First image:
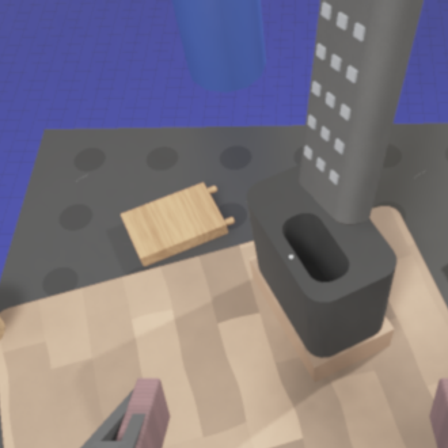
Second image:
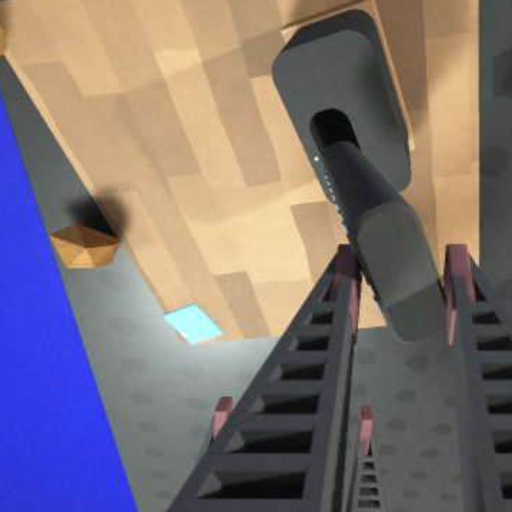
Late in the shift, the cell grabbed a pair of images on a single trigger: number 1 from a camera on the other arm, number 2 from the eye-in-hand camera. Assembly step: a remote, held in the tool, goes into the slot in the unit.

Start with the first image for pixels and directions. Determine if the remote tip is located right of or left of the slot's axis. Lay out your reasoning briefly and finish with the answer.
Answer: Tip at (333, 200), slot at (315, 246)
Gap along the axis ≈ 32.0 mm
Pushed straight in, it lands at (331, 249)
Its miss has a component of 16.3 px right
Scale that way ≈ 1.97 px/mm
Offset = 16.3 / 1.97 = 8.3 mm
Answer: right
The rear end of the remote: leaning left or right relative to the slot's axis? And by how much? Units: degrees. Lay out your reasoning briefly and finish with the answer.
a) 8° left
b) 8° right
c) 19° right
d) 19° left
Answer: Tip at (333, 200)
50 mm back along its center line: (356, 71)
If it were straight, that would be at (336, 91)
The difference has a component of 20.2 px right
At about 2.78 px/mm, that's 20.2 / 2.78 = 7.3 mm
Its rear end leans asin(7.3 / 50) = 8° that way, so its tip points left
Answer: b
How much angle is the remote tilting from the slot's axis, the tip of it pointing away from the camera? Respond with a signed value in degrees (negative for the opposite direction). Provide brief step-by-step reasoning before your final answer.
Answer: If it were straight, the remote would be seen about 45° from end-on
It's seen about 62° from end-on
Its rear end leans 62 - 45 = 17° away from the camera, so its tip points toward the camera
Answer: -17
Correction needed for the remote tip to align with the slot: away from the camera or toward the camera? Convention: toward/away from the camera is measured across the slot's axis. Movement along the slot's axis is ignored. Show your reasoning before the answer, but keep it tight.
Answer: The first image: tip at (333, 200), slot at (315, 246)
The second image: tip at (351, 185), slot at (340, 151)
Let g be the gap along the axis, d the offset away from the first image's camera, and s the offset to the right in the first image
s ≈ 8.3 mm
In the first image it looks 19.4 mm out along the axis: 0.65 g + 0.76 d - 0.02 s = 19.4
In the second image it looks 14.1 mm out along the axis: 0.41 g - 0.91 d - 0.05 s = 14.1
Solving: g = 31.9 mm, d = -1.6 mm
Answer: away
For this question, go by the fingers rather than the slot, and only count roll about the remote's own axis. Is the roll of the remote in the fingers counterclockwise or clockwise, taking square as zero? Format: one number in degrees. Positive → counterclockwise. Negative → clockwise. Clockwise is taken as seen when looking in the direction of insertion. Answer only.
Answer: 19
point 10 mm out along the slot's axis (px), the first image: (314, 232)
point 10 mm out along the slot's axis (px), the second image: (338, 159)
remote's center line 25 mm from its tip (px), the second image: (358, 197)
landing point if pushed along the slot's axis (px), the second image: (355, 157)
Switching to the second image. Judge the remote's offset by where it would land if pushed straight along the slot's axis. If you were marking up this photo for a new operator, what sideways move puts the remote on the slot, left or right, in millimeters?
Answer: Left, 8.3 mm
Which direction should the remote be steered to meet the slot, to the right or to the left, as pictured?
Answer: It should be steered to the left.
